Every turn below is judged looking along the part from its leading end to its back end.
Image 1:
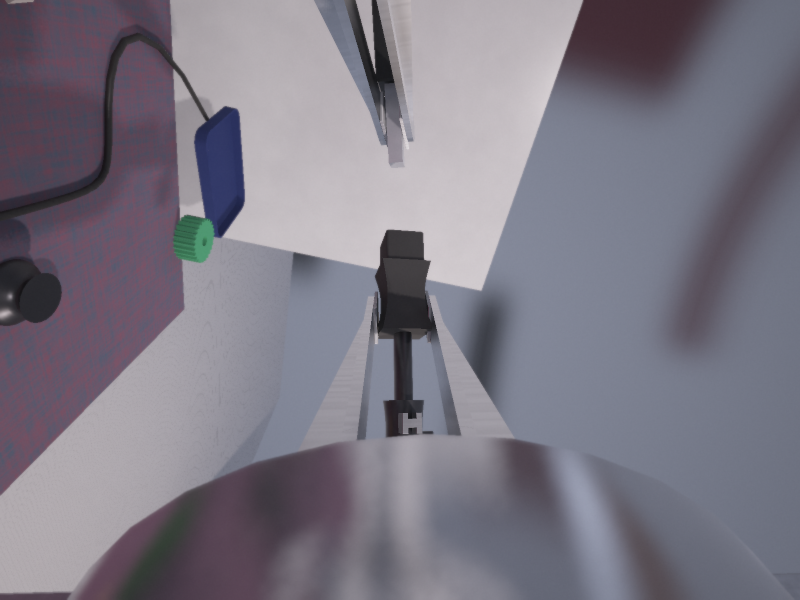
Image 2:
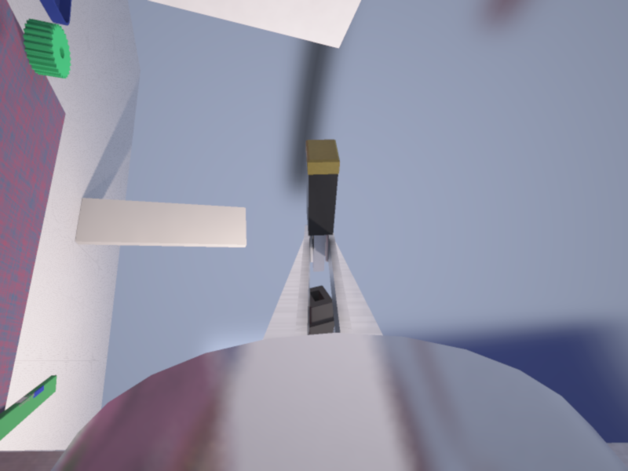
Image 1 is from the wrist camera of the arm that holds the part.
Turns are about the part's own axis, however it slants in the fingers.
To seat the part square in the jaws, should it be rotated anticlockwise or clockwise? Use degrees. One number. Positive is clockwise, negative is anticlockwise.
11

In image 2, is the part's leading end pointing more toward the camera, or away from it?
toward
